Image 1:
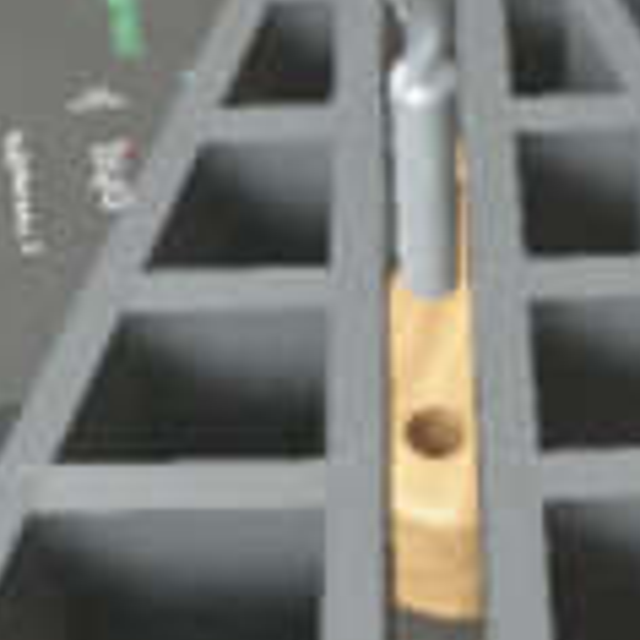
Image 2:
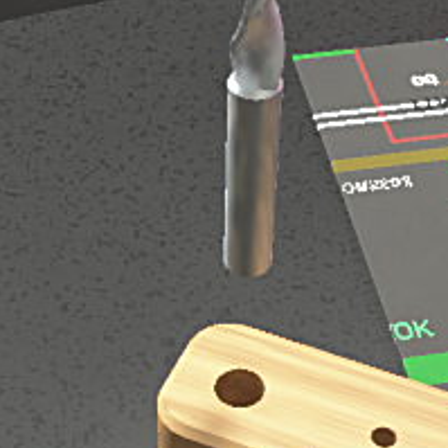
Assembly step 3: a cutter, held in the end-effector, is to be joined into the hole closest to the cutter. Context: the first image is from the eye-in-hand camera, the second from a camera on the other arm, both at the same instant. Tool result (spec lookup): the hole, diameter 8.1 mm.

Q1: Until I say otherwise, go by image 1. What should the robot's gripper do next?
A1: It's lined up and straight, so guide it straight in.
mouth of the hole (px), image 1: (436, 432)
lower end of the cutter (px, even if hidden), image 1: (431, 281)
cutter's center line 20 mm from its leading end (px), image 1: (426, 155)
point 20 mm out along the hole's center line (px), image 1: (432, 327)
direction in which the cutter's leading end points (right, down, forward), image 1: [0.06, 0.73, 0.68]
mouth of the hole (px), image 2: (239, 388)
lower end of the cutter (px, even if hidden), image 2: (247, 263)
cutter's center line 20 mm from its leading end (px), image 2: (252, 153)
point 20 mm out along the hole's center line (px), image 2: (243, 300)
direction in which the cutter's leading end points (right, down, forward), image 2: [0.02, 0.64, 0.77]
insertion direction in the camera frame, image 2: [0.02, 0.64, 0.77]
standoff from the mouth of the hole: 27.6 mm
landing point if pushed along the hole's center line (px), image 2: (242, 388)
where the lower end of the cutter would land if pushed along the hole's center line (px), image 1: (437, 429)
